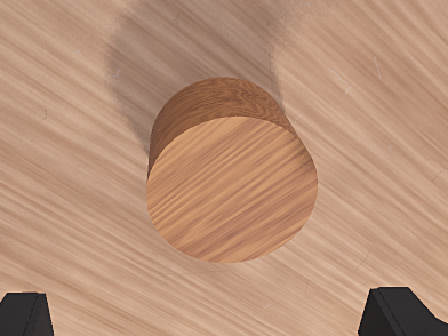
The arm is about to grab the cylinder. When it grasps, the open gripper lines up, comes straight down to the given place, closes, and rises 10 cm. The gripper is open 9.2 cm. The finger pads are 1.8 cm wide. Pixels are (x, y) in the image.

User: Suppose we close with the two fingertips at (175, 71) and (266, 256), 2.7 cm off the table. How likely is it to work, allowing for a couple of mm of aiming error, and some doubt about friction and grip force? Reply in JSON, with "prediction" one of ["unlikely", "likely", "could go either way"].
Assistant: {"prediction": "likely"}
